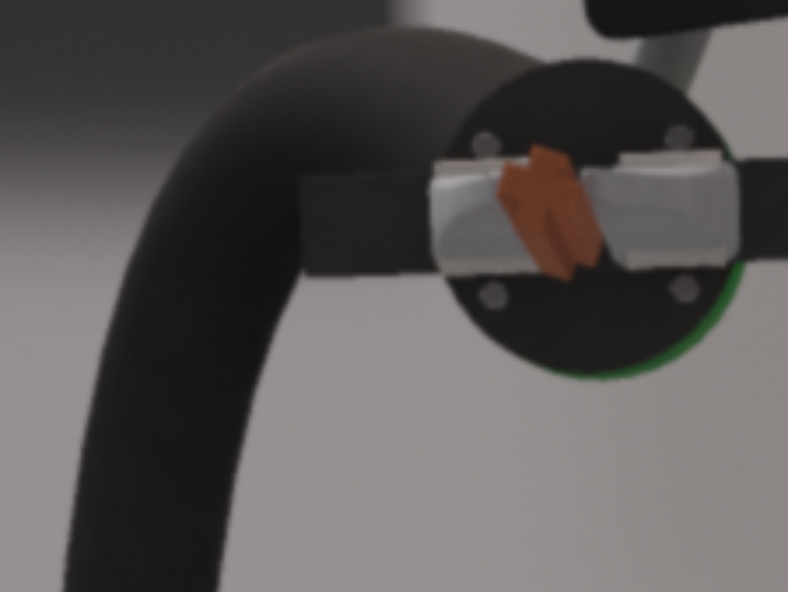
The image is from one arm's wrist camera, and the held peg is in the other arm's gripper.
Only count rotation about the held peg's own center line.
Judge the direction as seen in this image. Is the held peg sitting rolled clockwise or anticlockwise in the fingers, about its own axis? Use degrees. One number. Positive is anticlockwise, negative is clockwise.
-19
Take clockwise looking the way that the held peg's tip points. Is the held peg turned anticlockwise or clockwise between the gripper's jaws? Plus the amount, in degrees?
19° anticlockwise
